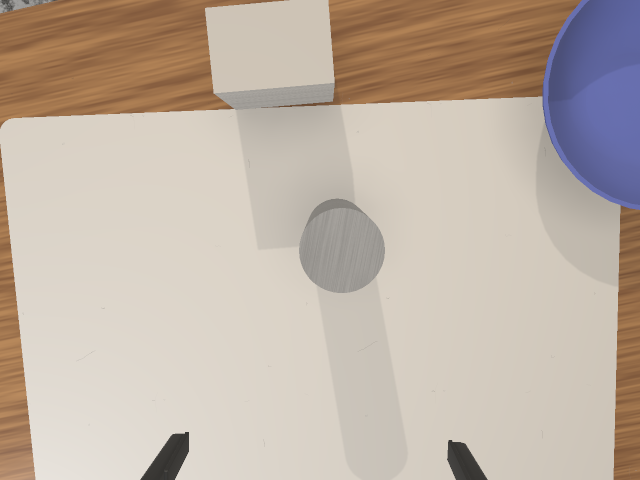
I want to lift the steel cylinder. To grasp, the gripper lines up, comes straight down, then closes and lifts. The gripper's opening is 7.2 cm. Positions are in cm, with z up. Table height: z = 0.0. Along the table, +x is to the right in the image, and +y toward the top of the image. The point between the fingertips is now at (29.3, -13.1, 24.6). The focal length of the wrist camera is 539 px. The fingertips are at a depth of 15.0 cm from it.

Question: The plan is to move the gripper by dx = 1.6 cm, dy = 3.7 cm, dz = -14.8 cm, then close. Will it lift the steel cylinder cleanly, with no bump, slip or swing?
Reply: Yes.

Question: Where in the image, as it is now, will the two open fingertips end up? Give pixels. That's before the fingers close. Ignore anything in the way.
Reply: (284, 245) and (417, 249)

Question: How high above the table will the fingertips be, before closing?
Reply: 9.8 cm
